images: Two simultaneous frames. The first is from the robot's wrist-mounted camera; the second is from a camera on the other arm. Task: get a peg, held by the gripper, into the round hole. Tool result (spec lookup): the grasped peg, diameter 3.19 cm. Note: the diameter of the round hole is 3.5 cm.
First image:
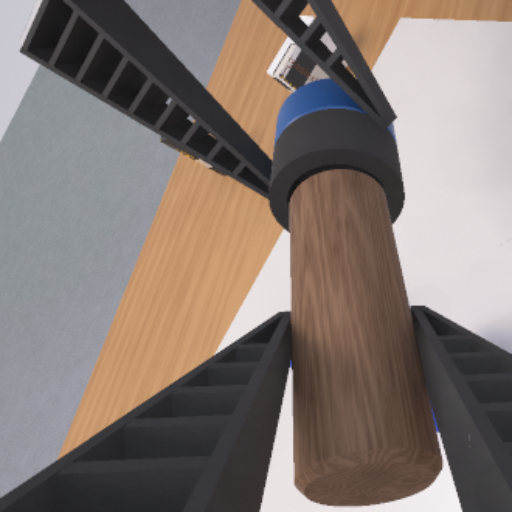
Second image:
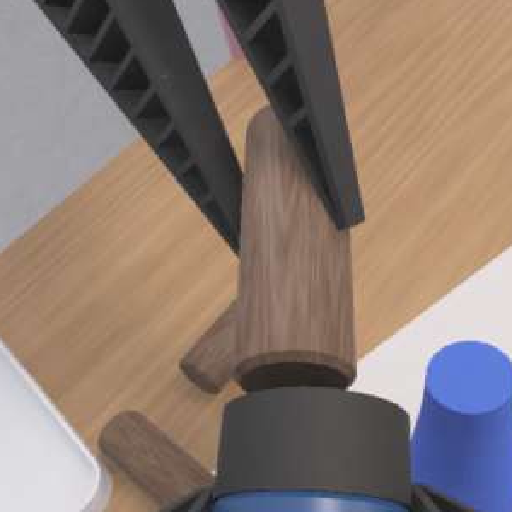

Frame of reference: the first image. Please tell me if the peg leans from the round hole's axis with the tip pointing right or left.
left
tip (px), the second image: (294, 384)
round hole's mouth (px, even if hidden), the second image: (315, 419)
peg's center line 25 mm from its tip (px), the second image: (295, 300)
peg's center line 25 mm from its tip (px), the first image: (344, 260)
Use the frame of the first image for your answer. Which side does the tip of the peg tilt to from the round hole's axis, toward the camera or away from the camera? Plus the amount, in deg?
away, 1 deg
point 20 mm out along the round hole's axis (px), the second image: (318, 349)
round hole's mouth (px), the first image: (337, 201)
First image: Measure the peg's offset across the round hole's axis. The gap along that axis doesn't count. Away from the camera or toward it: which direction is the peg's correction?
Away from the camera.
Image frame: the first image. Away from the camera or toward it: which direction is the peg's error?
Toward the camera.
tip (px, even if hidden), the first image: (337, 202)
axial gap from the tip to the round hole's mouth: 7.7 mm
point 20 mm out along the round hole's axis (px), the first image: (338, 245)
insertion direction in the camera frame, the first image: [-0.04, -0.72, 0.69]
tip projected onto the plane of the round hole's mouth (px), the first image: (337, 186)
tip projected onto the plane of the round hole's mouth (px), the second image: (292, 413)
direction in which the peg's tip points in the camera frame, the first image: [-0.10, -0.71, 0.70]
